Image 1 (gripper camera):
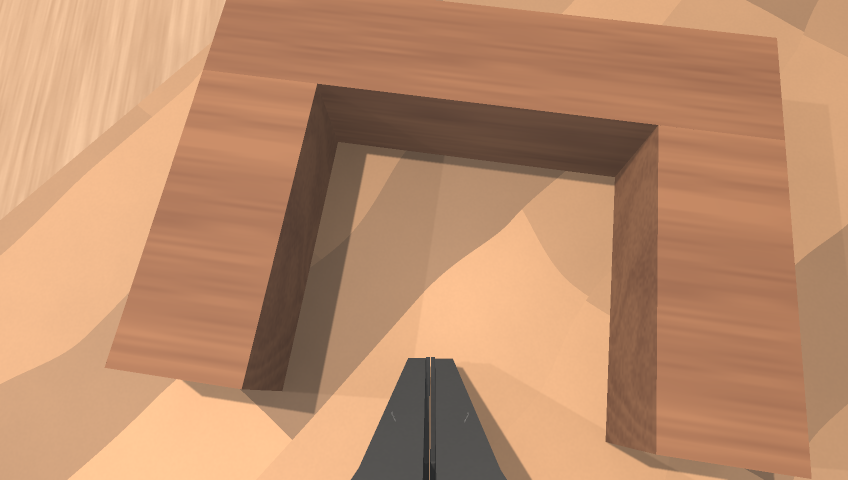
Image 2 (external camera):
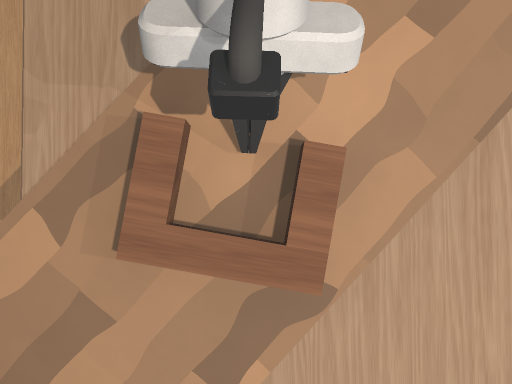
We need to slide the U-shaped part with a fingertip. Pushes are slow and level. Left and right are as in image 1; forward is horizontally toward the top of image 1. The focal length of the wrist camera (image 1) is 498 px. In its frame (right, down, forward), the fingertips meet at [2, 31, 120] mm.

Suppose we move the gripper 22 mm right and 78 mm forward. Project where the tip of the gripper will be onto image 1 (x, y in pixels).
[507, 89]

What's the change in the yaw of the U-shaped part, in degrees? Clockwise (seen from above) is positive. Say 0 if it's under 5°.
0

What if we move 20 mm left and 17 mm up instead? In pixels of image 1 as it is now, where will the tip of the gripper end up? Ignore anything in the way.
[334, 362]

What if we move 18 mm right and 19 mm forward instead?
[500, 290]

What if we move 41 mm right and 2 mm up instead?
[603, 366]

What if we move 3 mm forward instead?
[430, 355]
